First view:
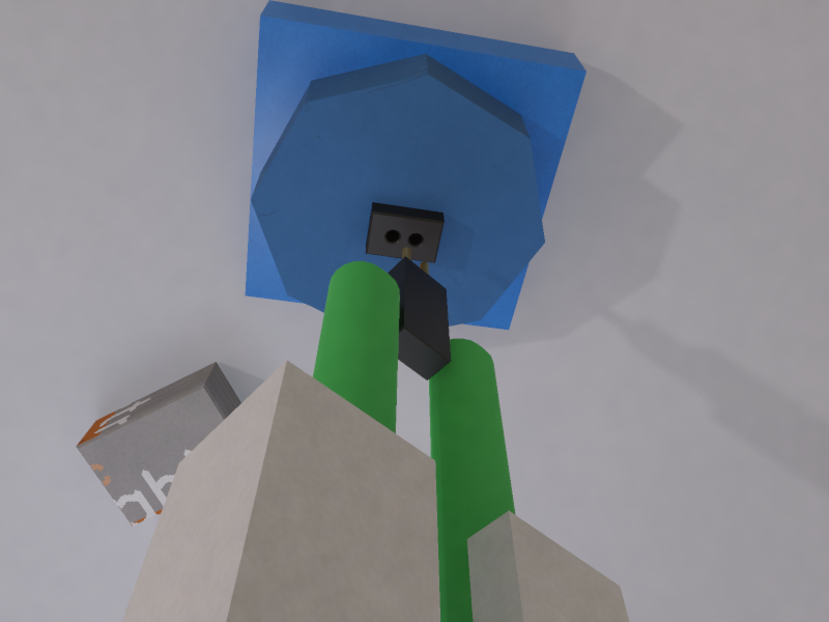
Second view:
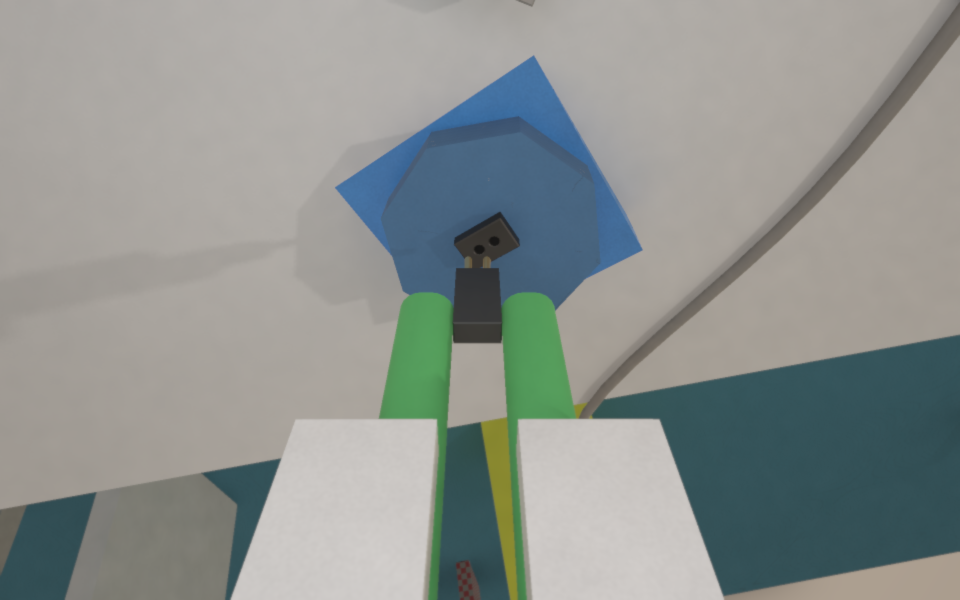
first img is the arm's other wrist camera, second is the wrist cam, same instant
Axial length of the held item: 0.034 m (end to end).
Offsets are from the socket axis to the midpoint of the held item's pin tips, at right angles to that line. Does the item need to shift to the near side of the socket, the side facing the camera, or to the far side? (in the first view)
near
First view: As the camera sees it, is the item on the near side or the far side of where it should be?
the far side
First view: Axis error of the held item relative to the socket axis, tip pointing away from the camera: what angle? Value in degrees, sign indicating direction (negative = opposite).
1
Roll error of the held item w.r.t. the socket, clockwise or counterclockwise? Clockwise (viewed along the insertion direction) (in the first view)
Clockwise
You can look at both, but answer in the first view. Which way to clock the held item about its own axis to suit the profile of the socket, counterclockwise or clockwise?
Counterclockwise
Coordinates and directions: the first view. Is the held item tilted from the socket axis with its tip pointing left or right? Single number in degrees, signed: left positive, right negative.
-1
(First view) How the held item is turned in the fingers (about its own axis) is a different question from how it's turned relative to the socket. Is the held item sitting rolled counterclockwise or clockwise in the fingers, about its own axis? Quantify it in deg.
0°
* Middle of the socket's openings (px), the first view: (404, 238)
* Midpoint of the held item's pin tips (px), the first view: (415, 258)
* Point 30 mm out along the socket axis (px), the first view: (405, 318)
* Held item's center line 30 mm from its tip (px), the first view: (415, 342)
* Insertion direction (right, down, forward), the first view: [-0.02, -0.57, 0.82]
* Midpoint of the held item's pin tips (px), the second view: (477, 259)
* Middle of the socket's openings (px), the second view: (486, 246)
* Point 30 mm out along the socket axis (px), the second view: (485, 305)
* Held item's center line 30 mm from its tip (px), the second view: (477, 324)
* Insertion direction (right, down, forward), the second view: [0.03, -0.56, 0.83]
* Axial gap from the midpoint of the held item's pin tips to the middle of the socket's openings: 6.5 mm
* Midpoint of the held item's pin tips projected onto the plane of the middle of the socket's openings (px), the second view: (478, 248)
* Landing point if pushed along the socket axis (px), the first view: (415, 243)
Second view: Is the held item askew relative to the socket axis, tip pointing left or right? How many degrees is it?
Left, 1°
